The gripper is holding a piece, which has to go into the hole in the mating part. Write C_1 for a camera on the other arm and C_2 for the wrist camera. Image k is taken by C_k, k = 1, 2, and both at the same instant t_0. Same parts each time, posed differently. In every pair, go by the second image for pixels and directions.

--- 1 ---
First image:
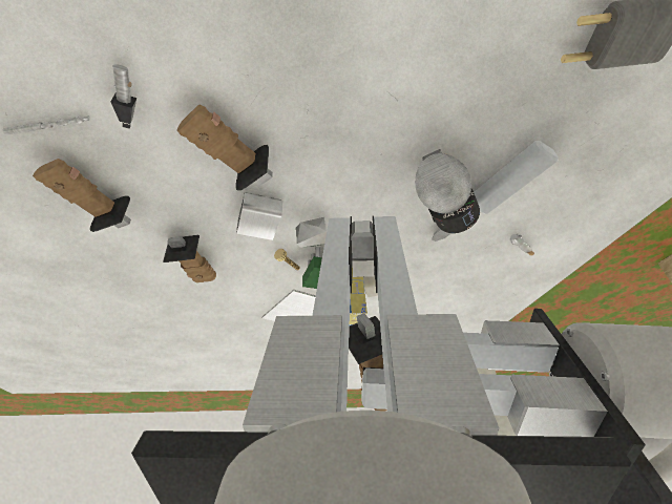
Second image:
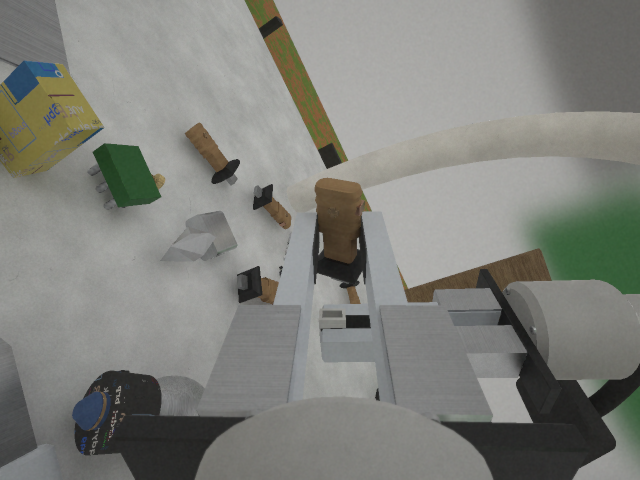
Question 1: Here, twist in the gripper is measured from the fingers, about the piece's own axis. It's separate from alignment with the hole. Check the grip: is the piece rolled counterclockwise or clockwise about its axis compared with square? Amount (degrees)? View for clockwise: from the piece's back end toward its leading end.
clockwise, 24°
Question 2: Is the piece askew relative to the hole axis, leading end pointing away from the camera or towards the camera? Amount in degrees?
away, 6°
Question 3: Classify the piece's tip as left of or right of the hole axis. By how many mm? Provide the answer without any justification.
right, 6.3 mm
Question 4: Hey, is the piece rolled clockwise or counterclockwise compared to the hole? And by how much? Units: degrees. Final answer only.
clockwise, 24°
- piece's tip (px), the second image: [341, 278]
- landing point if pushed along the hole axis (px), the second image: [342, 314]

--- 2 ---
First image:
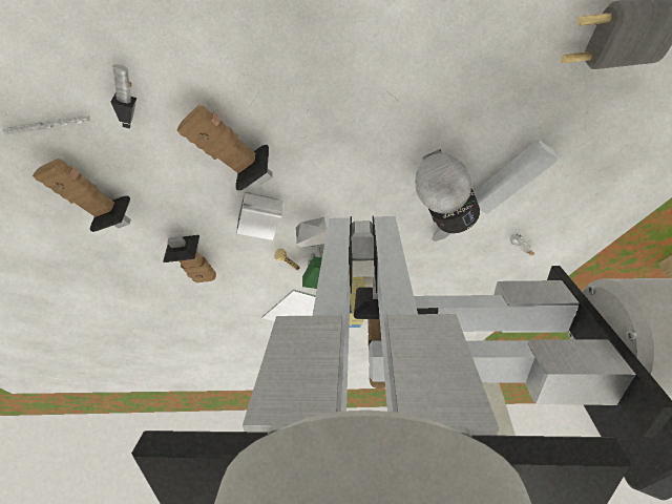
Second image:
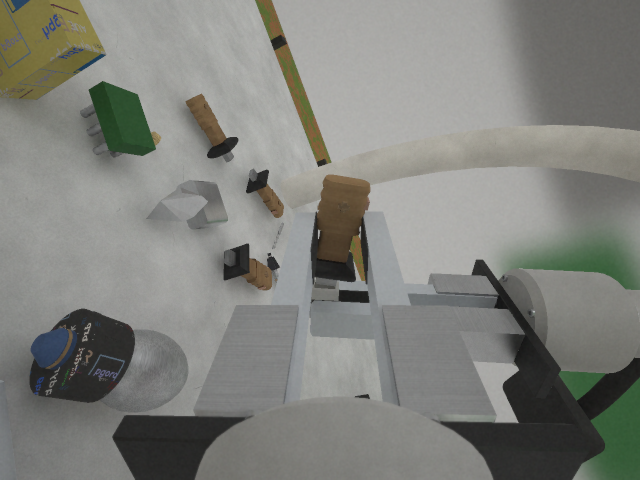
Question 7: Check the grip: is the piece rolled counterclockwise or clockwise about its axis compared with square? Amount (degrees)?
counterclockwise, 2°
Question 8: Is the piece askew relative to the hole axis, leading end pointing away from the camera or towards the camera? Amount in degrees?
0°
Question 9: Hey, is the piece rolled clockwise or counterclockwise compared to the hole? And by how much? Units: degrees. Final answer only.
counterclockwise, 2°
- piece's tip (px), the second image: [325, 282]
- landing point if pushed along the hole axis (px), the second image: [324, 292]

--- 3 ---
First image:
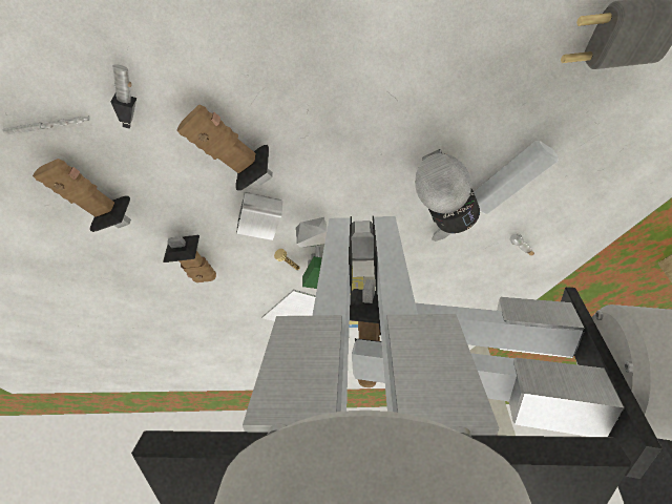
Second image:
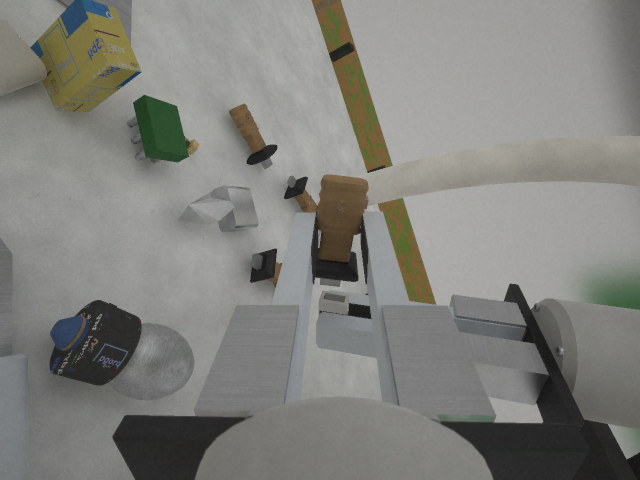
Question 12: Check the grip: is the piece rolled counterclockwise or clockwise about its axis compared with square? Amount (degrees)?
0°
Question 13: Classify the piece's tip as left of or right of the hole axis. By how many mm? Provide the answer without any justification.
left, 3.2 mm
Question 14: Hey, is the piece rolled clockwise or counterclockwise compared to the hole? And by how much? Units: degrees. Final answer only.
counterclockwise, 11°
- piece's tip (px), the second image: [329, 283]
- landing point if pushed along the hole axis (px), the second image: [329, 299]

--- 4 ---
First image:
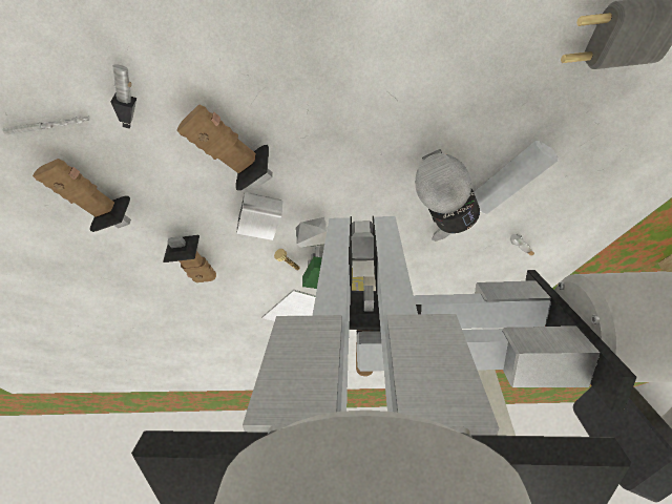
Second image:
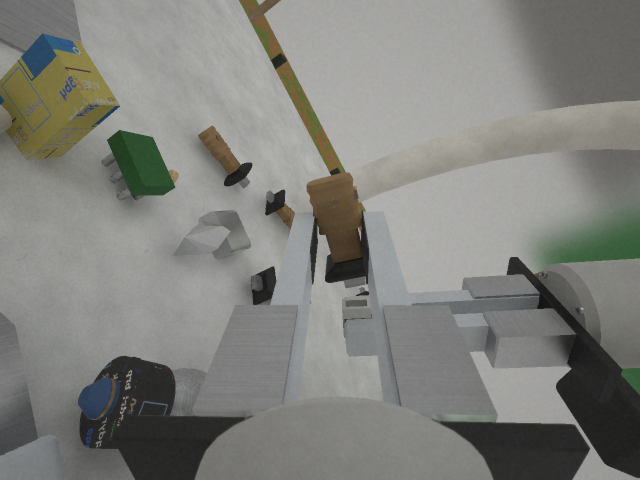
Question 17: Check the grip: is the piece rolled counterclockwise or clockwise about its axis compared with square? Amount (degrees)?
clockwise, 1°
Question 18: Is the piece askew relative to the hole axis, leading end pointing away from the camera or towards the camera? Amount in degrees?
towards, 3°
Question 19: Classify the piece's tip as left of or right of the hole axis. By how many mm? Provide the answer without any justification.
0.0 mm
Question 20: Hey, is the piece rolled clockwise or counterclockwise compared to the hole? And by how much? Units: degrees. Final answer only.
0°
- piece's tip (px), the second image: [355, 284]
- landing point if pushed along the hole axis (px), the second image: [356, 306]
